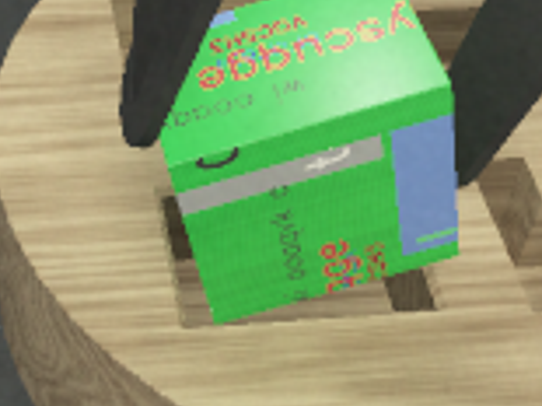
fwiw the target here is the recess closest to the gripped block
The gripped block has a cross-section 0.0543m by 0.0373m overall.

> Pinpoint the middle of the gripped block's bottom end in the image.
[313, 228]
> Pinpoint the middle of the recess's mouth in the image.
[295, 246]
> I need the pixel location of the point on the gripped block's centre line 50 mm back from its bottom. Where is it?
[284, 68]
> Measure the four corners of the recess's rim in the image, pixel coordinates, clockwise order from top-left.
[161, 192], [391, 178], [438, 304], [187, 322]
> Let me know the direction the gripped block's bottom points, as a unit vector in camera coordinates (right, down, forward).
[0.23, 0.62, 0.75]
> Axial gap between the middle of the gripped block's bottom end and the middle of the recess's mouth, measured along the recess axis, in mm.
7.4 mm
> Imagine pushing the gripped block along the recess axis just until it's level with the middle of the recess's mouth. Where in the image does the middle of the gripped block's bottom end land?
[308, 250]
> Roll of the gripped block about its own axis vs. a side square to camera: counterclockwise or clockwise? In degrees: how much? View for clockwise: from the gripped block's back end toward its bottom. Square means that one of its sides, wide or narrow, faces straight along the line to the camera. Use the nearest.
counterclockwise, 8 degrees
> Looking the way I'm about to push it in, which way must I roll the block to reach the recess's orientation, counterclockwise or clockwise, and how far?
Clockwise, 3°.
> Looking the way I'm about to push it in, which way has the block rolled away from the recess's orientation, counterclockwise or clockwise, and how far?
Counterclockwise, 3°.
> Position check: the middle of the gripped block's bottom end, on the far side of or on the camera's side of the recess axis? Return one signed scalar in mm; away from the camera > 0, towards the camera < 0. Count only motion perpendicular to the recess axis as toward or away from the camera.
-0.3
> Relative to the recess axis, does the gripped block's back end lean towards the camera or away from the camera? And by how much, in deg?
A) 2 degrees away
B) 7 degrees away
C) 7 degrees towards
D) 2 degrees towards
C
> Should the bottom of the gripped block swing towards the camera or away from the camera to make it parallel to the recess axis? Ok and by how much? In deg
towards, 7 degrees
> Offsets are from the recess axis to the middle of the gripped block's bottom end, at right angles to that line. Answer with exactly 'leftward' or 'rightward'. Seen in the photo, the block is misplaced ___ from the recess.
rightward
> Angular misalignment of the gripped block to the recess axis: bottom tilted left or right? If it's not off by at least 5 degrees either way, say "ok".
right
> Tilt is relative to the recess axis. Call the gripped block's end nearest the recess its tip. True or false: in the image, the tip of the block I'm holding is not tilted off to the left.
True
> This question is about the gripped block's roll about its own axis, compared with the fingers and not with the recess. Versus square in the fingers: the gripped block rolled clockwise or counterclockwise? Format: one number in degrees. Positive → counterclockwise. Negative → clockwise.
+3
